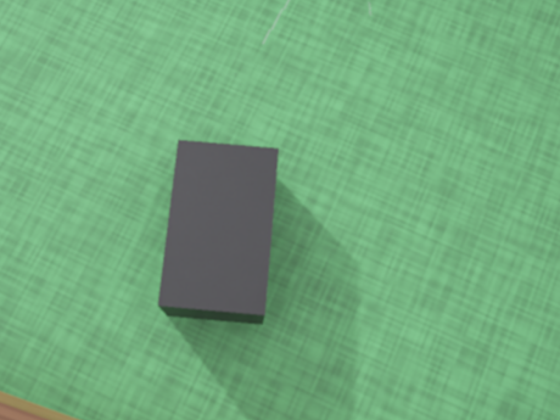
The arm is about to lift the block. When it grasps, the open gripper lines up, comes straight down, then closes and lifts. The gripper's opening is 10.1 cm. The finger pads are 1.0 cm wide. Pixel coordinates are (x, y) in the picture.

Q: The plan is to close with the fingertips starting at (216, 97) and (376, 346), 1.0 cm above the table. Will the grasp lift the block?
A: No.
